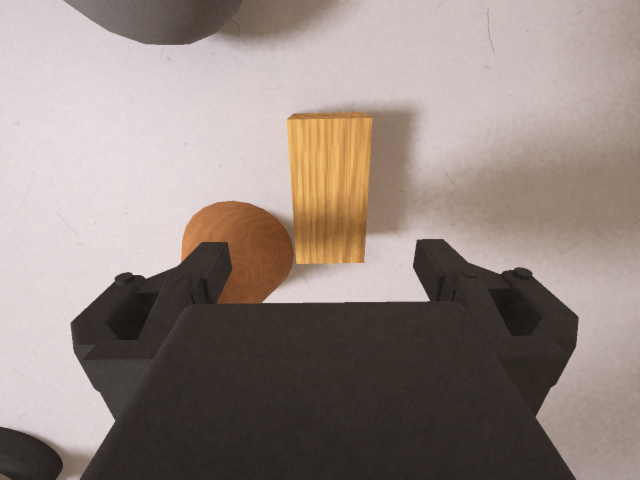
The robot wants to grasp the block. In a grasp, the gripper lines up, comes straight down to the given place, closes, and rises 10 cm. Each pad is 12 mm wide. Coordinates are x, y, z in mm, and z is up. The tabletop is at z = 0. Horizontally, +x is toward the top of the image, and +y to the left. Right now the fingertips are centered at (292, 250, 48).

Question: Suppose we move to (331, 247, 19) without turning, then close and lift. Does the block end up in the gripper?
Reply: Yes

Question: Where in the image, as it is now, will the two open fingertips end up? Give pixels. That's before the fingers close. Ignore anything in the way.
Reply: (242, 136) and (414, 133)

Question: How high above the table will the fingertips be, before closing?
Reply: 19 mm
